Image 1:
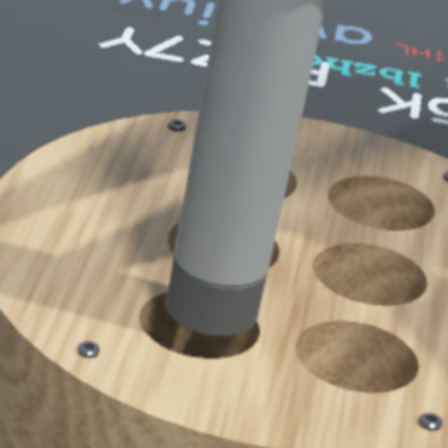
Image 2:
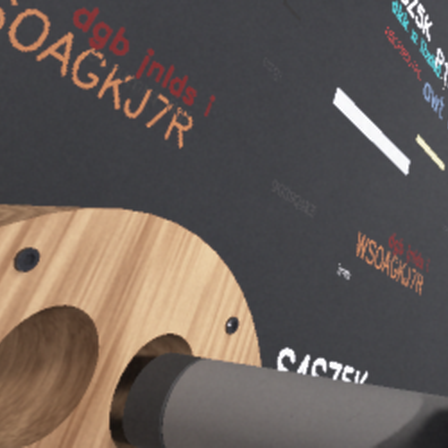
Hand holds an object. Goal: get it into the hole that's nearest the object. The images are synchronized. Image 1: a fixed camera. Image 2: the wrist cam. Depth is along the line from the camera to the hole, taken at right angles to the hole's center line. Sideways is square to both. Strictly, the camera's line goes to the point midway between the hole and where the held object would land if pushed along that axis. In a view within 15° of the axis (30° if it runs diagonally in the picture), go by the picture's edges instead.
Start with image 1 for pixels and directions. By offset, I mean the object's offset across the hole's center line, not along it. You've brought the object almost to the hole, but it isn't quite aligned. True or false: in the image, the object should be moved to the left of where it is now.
True
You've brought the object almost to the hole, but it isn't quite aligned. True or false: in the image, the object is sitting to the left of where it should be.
False
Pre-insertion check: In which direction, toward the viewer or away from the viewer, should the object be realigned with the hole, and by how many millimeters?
Toward the viewer, 1.0 mm
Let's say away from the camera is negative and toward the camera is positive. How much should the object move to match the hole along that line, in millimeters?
+1.0 mm
